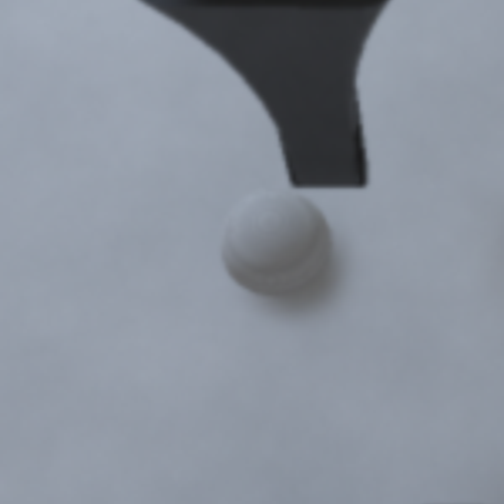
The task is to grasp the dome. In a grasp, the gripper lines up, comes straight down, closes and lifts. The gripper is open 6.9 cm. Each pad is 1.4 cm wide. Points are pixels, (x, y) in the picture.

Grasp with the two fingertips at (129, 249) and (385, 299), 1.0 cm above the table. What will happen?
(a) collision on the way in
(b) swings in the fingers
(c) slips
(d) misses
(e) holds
c
